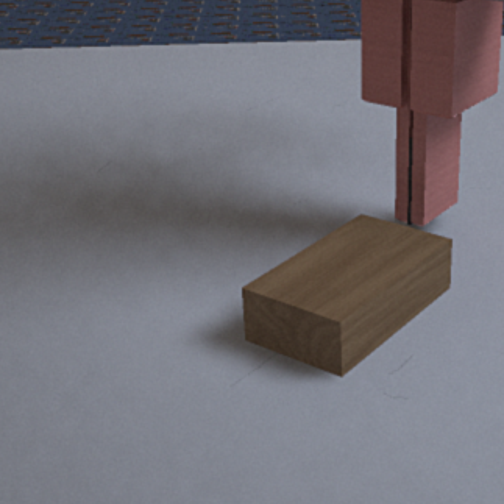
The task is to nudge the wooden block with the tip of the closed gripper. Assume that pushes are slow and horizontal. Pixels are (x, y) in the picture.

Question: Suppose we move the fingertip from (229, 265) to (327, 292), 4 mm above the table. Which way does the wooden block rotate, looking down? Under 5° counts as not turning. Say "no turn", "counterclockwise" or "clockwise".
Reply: no turn

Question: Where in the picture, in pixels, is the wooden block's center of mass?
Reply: (352, 287)

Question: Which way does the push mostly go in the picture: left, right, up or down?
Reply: right
